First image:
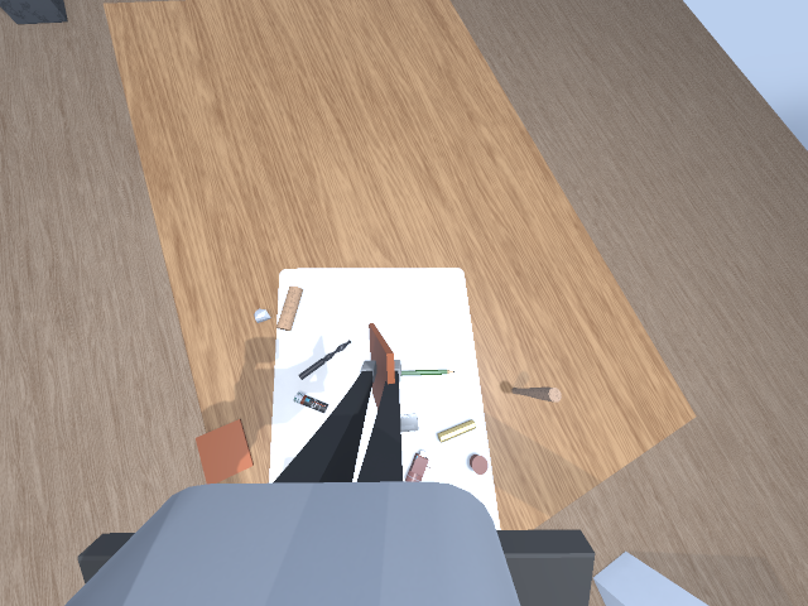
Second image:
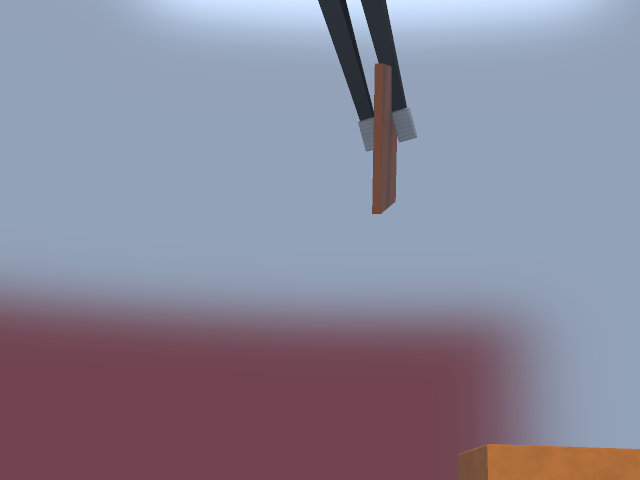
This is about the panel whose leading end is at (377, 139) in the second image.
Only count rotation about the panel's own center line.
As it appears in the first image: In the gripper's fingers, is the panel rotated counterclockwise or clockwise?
Counterclockwise
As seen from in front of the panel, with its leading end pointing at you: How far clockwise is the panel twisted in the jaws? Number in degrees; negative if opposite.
16
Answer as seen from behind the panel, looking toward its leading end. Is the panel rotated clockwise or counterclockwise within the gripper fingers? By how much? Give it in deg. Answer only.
Counterclockwise, 16°
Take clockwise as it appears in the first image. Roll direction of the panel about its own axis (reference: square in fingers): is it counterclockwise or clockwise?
Counterclockwise
